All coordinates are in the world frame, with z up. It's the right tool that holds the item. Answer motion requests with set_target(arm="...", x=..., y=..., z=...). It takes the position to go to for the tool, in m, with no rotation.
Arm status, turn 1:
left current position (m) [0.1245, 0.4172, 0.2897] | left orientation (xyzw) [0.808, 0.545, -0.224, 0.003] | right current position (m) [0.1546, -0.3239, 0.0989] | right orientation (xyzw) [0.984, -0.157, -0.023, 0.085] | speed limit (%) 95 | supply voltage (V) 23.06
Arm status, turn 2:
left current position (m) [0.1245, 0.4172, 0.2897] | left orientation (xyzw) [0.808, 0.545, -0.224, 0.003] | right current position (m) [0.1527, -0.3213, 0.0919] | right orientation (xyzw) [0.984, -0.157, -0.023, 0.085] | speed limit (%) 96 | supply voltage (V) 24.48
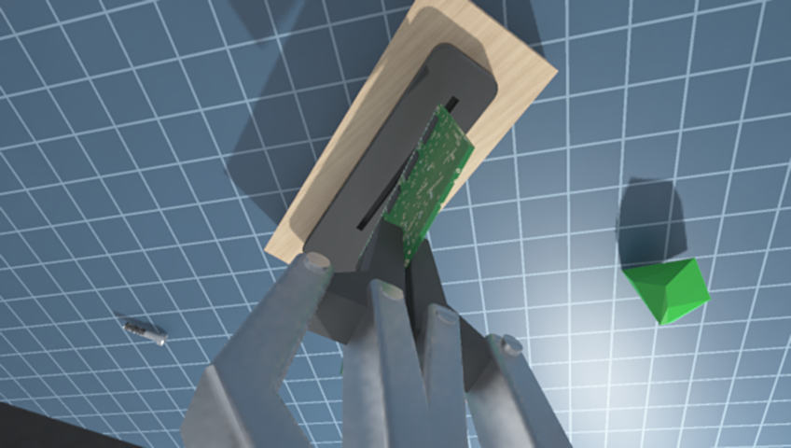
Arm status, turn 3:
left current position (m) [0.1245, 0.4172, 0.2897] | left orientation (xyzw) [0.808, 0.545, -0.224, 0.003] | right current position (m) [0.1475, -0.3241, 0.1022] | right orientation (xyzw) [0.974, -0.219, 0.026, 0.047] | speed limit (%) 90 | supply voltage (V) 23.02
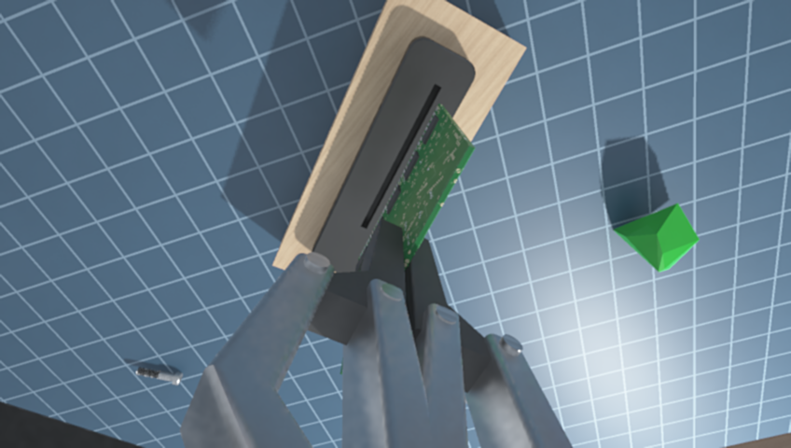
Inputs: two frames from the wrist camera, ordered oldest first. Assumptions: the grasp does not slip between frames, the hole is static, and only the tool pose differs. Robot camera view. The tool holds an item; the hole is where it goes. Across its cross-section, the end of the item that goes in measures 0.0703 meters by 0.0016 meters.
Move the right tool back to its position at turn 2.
set_target(arm="right", x=0.1527, y=-0.3213, z=0.0919)
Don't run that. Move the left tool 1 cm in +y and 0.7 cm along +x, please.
set_target(arm="left", x=0.1315, y=0.4272, z=0.2897)
